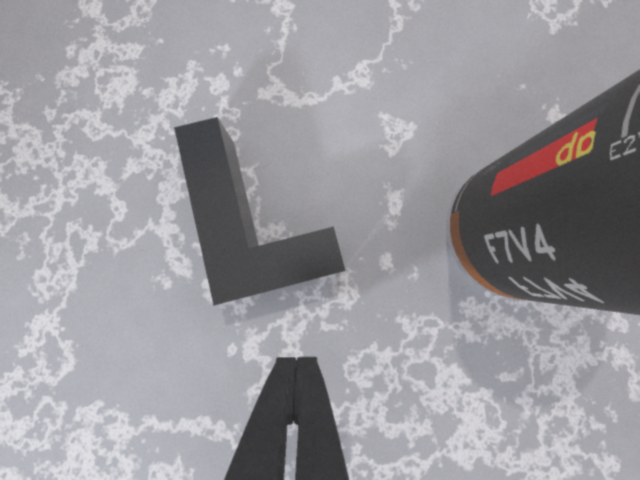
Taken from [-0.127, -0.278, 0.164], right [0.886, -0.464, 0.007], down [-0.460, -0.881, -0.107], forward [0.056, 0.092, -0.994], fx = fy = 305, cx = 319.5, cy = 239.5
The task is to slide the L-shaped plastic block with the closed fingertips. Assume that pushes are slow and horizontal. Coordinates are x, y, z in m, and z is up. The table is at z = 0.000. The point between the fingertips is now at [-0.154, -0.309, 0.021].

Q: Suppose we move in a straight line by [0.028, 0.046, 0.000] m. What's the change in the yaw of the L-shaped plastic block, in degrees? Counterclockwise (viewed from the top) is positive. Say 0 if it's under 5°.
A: 17

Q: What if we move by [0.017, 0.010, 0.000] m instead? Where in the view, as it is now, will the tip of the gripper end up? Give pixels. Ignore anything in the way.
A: [320, 323]
